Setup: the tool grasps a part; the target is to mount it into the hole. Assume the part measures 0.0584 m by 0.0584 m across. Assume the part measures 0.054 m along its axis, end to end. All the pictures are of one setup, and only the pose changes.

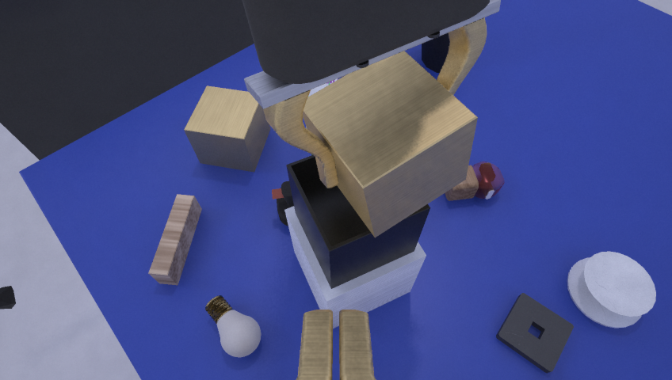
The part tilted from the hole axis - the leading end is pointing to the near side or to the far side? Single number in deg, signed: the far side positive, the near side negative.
4
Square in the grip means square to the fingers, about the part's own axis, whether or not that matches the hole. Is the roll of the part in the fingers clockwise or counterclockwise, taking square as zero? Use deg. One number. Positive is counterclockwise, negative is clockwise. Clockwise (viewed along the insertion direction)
0
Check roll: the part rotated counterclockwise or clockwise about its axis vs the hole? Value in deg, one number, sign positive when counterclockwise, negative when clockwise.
6
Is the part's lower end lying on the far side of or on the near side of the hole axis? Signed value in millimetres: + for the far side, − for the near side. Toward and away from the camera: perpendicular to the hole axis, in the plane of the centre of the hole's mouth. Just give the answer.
3.7
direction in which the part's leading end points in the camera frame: [0.17, 0.48, 0.86]
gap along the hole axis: 13.0 mm

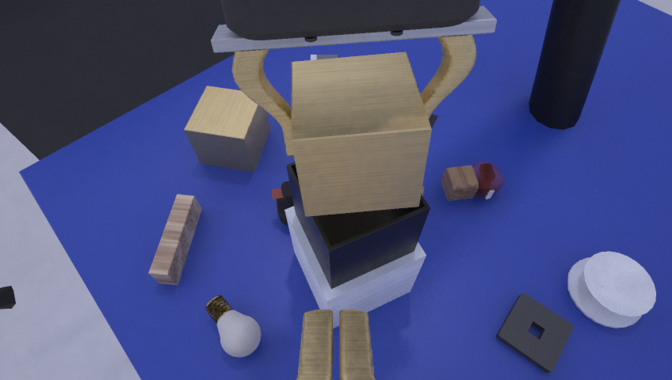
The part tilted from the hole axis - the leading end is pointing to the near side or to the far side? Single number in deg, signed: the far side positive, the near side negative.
-8
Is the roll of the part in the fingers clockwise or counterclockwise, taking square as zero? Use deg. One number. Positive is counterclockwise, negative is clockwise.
2
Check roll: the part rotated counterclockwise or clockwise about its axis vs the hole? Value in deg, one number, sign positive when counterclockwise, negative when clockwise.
-21
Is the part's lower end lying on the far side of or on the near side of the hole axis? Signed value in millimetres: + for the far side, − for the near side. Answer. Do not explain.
0.0
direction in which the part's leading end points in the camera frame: [0.05, 0.64, 0.77]
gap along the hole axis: 15.0 mm

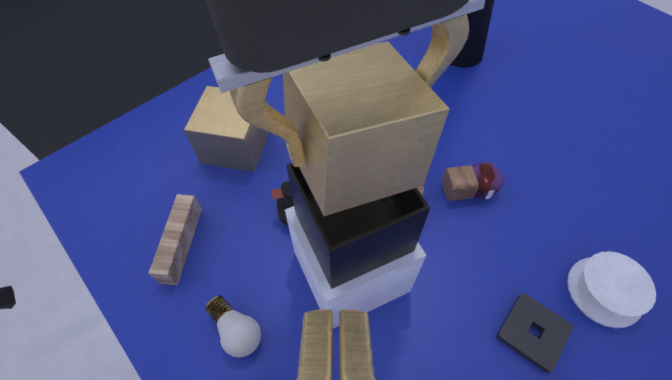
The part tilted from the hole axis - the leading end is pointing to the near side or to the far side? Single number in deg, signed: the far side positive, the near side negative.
-8
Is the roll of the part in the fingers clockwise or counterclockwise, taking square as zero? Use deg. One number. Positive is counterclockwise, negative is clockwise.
1
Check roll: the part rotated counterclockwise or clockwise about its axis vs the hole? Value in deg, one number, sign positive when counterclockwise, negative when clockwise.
-2
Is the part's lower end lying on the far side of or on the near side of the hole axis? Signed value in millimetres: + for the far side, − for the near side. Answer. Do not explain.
4.7
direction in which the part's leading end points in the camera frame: [-0.06, 0.64, 0.76]
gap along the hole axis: 15.6 mm

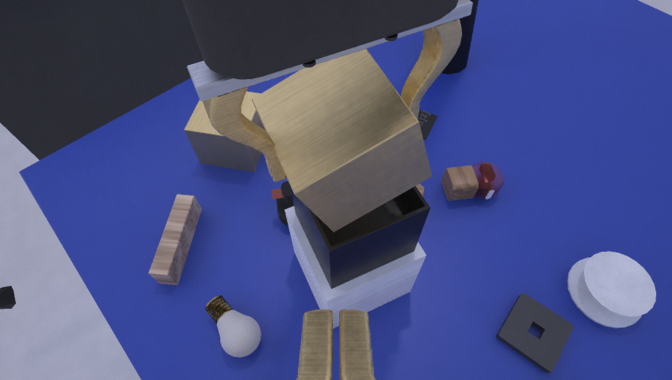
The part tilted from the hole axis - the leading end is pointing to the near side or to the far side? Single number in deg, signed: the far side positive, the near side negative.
10
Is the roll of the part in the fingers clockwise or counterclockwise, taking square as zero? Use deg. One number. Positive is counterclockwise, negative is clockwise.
-1
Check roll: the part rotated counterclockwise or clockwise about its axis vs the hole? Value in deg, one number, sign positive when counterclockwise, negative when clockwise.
-1
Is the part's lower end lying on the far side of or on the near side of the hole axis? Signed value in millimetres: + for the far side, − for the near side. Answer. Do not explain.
2.4
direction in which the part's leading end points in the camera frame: [0.30, 0.39, 0.87]
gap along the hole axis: 19.0 mm

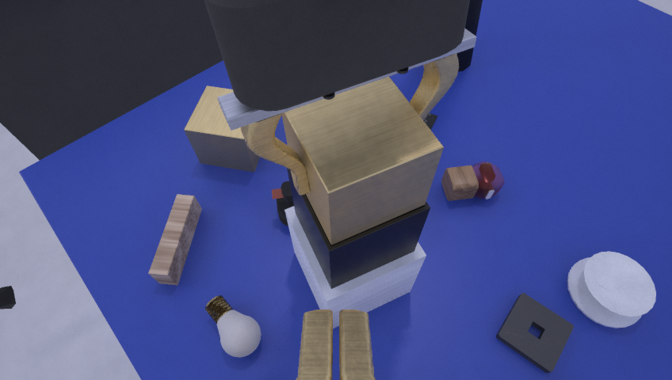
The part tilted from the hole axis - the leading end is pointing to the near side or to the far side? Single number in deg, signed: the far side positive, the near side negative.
0
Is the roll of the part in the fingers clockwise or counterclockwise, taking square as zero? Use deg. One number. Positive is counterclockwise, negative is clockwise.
0
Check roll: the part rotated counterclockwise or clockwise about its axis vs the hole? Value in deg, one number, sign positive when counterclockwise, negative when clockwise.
0
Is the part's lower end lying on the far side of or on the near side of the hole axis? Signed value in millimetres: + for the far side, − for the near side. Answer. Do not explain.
-0.1
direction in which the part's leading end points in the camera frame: [0.02, 0.53, 0.85]
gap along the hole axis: 0.4 mm

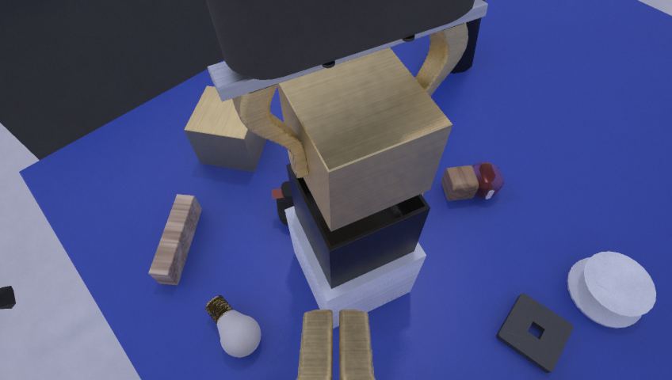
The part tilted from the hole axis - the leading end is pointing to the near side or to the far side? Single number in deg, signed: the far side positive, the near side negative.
0
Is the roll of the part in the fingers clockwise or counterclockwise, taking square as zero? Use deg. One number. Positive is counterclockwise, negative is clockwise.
0
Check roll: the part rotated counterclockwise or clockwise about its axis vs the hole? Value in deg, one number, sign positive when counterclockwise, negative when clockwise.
0
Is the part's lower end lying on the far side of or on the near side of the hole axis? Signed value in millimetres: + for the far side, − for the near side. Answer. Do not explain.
0.0
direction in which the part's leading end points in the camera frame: [0.01, 0.53, 0.85]
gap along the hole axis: 16.4 mm
